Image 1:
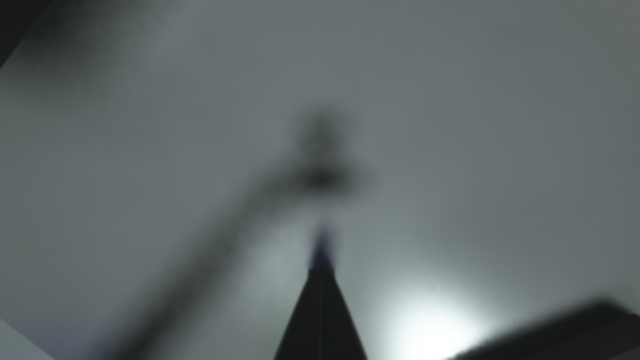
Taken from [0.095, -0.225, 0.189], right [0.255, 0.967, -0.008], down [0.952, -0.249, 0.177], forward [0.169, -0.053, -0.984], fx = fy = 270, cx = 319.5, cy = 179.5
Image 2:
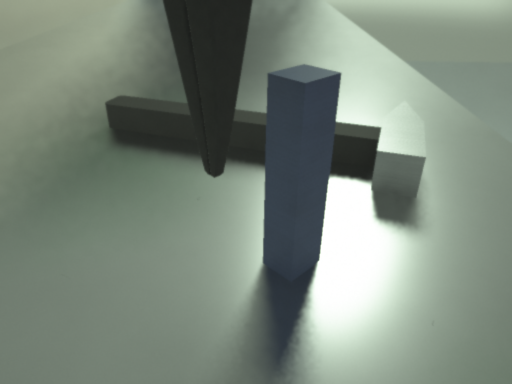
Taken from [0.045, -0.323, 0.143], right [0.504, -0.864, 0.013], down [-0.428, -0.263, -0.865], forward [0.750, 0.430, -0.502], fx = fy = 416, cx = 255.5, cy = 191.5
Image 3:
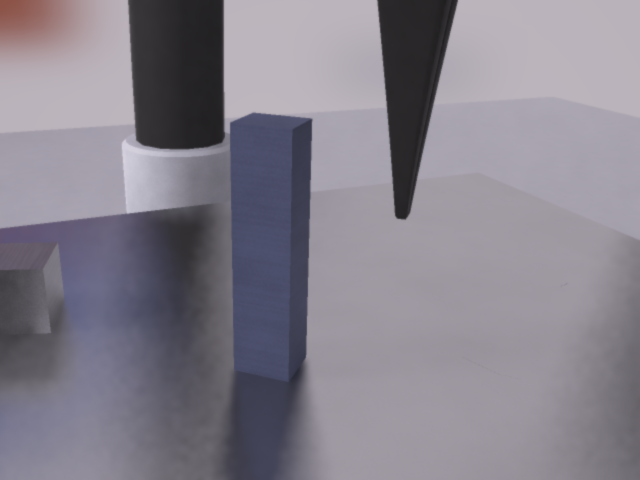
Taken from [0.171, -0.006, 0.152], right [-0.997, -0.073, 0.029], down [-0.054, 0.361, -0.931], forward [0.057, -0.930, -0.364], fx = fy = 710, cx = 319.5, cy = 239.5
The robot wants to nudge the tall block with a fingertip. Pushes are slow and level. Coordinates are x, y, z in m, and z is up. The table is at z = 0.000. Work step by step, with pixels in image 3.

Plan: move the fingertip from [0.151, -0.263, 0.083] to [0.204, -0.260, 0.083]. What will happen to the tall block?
Center of mass: [271, 250]
Path: [418, 167] to [275, 162]
The push is 0.083 m up, and the edge of the base is 0.015 m past the center of mass.
Tipping takes table friction over about 0.2, and most tables have more.
Answer: It starts to tip over.
